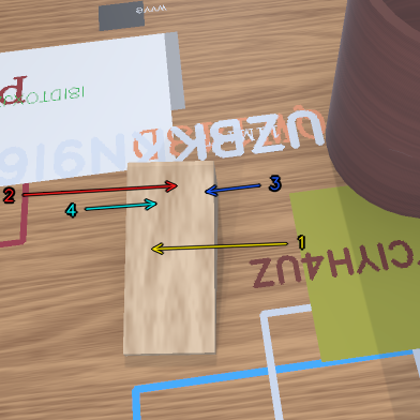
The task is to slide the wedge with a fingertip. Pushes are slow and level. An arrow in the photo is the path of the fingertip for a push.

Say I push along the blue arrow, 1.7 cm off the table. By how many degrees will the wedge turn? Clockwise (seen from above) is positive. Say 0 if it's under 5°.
-10
